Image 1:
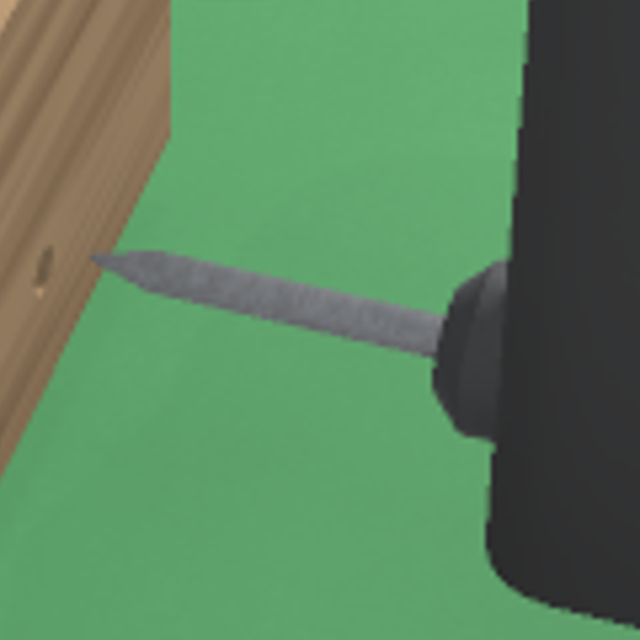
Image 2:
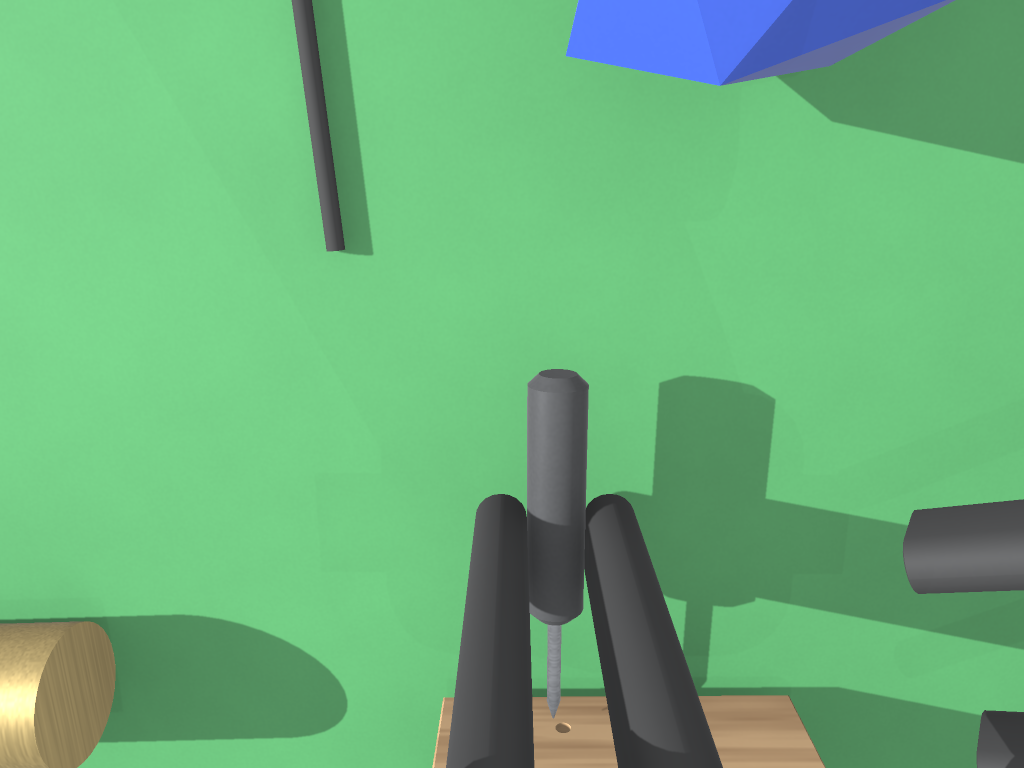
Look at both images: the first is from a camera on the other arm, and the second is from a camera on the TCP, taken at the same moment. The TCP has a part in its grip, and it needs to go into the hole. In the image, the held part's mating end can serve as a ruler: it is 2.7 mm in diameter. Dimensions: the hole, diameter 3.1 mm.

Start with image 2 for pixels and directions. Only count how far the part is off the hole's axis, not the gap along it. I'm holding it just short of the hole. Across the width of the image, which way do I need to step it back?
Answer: To the right.
